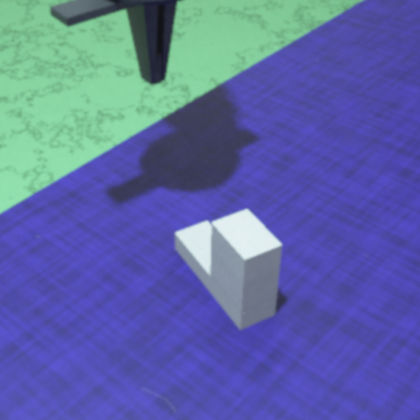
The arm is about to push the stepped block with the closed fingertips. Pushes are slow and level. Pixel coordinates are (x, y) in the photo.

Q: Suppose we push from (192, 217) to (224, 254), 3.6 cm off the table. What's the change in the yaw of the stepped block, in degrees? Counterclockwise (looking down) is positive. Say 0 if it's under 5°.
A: 9
